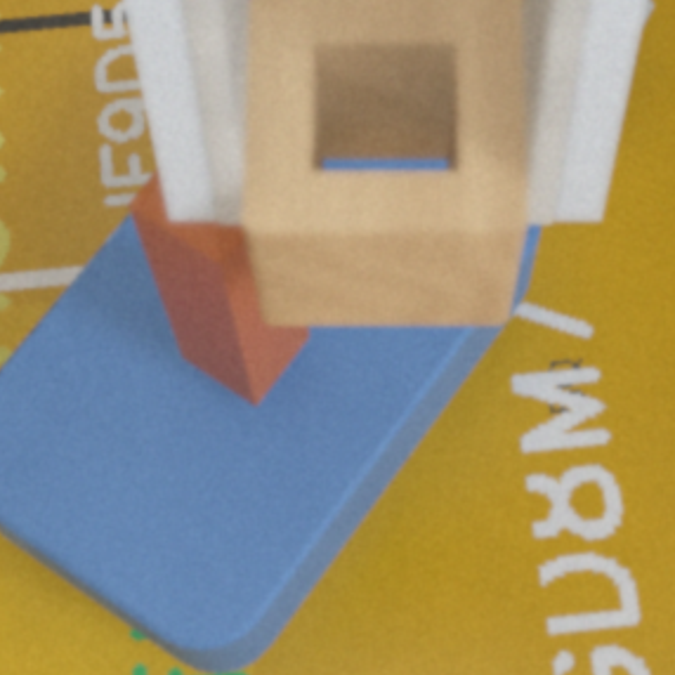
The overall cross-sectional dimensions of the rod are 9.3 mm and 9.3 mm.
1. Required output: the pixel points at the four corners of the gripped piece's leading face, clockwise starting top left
[267, 109], [503, 109], [509, 326], [261, 326]
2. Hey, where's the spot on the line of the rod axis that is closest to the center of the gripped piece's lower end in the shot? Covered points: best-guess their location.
[203, 168]
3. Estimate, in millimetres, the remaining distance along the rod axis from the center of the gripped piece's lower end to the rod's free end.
2.1 mm
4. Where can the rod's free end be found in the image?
[206, 181]
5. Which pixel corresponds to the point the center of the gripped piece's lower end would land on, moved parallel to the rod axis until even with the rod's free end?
[385, 228]
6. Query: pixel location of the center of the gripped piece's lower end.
[385, 215]
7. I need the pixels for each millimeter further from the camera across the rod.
11.2
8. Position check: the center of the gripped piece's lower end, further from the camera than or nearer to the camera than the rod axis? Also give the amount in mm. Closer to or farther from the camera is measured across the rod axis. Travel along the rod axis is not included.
5.9 mm nearer
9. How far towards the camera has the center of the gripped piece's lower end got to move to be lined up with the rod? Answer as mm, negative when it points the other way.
-5.9
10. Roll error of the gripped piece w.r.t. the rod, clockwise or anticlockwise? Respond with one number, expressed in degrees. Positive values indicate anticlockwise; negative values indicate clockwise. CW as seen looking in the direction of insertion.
35
